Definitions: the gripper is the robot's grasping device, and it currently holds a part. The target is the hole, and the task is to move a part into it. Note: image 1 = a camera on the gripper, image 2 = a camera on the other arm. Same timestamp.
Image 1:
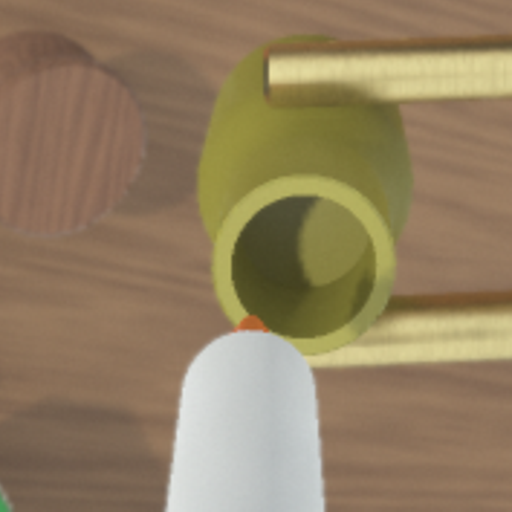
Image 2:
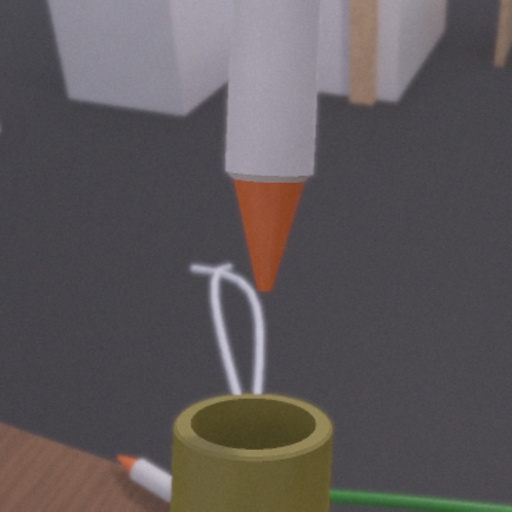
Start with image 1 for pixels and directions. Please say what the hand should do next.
Move the part 5 mm to the right. Then push it straight in.
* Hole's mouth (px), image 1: (303, 266)
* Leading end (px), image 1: (250, 324)
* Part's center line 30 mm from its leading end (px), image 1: (246, 467)
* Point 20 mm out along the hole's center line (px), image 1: (302, 338)
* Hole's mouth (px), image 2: (253, 421)
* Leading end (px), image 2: (264, 289)
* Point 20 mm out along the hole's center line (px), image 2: (260, 273)
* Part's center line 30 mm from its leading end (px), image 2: (273, 75)
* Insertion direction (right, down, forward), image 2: [-0.05, 1.00, 0.04]
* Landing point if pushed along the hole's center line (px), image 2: (259, 406)
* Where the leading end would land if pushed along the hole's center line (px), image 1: (257, 266)
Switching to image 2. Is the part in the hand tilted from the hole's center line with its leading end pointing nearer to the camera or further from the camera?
Further
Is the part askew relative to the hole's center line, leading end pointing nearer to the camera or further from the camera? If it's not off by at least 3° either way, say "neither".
neither
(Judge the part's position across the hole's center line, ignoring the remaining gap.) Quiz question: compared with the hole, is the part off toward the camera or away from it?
Away from it
